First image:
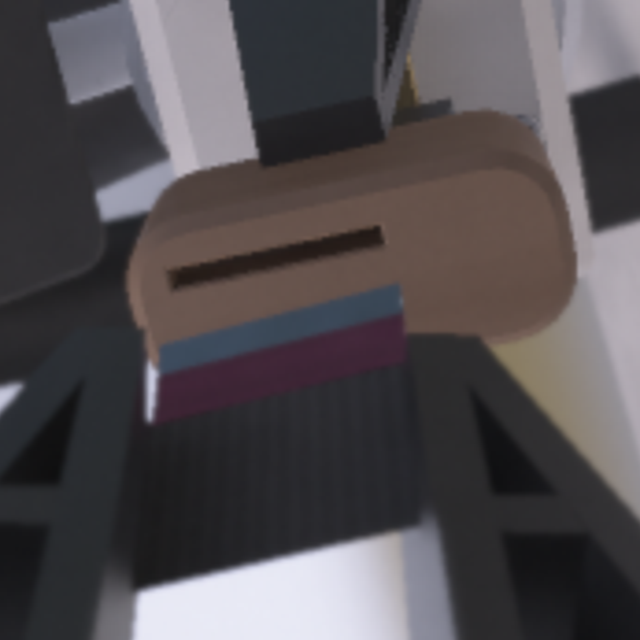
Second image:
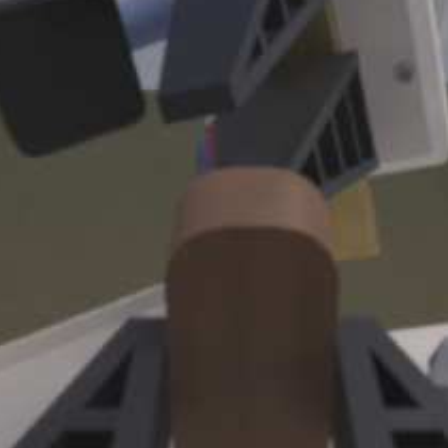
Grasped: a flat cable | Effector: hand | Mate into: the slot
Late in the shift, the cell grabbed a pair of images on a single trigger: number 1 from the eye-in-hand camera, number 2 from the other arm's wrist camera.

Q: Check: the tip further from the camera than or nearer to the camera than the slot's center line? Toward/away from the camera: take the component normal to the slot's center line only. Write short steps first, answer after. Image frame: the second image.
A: The second image: tip at [197, 199], slot at [219, 271]
The first image: tip at [279, 316], slot at [275, 258]
Let g be the gap along the axis, d the offset away from the second image's camera, and s the offset to the right in the second image
s ≈ -3.6 mm
In the second image it looks 9.9 mm out along the axis: 0.47 g - 0.88 d - 0.03 s = 9.9
In the first image it looks 0.8 mm across the axis (right is positive): 0.9 d + 0.44 s = 0.8
Solving: g = 25.8 mm, d = 2.6 mm
So: further

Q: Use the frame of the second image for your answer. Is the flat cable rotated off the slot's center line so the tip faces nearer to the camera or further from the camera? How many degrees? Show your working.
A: Tip at [197, 199]
20 mm back along its center line: [225, 149]
If it were straight, that would be at [202, 148]
The difference has a component of 2.2 px nearer to the camera
At about 5.99 px/mm, that's 2.2 / 5.99 = 0.4 mm
Its tail end leans asin(0.4 / 20) = 1° that way, so its tip points further from the camera
So: further, 1 degree

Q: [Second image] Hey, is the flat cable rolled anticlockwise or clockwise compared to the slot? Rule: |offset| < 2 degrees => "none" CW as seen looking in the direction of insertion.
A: anticlockwise

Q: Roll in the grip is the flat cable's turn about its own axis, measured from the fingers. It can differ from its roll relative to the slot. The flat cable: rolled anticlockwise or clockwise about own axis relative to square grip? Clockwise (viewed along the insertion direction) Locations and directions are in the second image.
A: anticlockwise

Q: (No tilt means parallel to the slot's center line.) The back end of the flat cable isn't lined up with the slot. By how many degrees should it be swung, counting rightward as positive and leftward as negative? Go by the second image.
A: -10°

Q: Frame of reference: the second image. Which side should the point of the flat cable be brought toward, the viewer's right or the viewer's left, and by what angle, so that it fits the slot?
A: The viewer's right, 10°
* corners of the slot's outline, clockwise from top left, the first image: [167, 271], [380, 226], [384, 245], [172, 289]
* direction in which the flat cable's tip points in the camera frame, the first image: [0.02, -0.52, 0.85]
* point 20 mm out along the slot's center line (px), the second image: [223, 201]
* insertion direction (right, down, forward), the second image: [0.00, 0.52, -0.85]
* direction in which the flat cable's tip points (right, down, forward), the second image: [-0.18, 0.52, -0.84]
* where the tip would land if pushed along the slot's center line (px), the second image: [187, 289]
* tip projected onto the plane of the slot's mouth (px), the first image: [292, 210]

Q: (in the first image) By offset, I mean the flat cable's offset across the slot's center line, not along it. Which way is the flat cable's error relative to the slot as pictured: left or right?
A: Right

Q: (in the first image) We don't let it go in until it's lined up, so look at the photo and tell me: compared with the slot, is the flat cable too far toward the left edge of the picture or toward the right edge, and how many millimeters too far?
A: Toward the right edge, 0.9 mm
